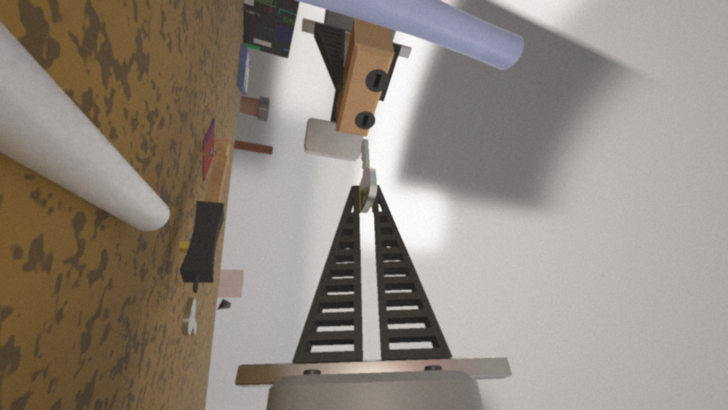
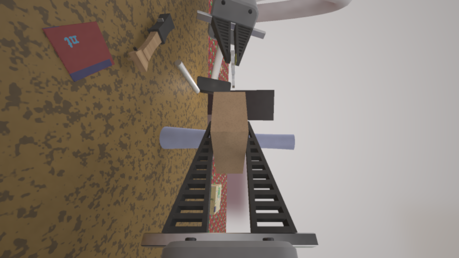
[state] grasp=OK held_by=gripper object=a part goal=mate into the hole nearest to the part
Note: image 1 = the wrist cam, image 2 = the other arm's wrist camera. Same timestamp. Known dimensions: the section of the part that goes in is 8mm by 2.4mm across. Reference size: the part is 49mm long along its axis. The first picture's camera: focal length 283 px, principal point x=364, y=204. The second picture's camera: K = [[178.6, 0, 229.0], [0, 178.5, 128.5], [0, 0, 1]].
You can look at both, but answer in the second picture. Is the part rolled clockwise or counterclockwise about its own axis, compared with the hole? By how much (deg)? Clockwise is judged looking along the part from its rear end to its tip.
Clockwise, 3°
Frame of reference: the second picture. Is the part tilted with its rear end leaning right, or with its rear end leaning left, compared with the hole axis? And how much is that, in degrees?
0°
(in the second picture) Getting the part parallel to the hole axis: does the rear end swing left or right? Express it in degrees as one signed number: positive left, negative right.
0
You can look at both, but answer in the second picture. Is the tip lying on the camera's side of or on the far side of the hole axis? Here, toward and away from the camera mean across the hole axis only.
Far side
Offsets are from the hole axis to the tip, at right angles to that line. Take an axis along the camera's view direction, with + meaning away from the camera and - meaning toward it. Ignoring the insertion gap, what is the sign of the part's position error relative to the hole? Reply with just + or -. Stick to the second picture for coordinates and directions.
+
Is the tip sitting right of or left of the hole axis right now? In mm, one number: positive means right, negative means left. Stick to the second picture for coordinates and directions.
-2.7
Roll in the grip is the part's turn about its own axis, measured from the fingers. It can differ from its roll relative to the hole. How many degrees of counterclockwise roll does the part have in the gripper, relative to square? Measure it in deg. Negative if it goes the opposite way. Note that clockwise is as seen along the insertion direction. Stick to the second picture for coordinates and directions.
-19
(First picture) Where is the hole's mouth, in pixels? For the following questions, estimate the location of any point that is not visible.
x=365, y=120
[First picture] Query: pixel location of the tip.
x=364, y=141
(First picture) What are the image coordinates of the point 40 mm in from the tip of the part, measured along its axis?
x=366, y=191
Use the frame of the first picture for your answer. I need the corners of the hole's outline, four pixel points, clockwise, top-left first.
x=364, y=114, x=369, y=115, x=365, y=126, x=361, y=125
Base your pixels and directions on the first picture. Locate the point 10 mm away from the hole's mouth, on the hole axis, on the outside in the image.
x=365, y=129
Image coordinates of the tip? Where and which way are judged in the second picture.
x=233, y=86
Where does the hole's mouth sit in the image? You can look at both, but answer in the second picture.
x=237, y=104
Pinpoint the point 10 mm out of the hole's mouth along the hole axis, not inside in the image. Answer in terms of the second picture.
x=236, y=95
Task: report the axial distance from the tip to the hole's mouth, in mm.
26.3 mm
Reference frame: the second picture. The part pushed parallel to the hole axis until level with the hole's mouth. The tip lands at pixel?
x=233, y=107
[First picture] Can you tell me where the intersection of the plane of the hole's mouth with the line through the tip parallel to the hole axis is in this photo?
x=362, y=115
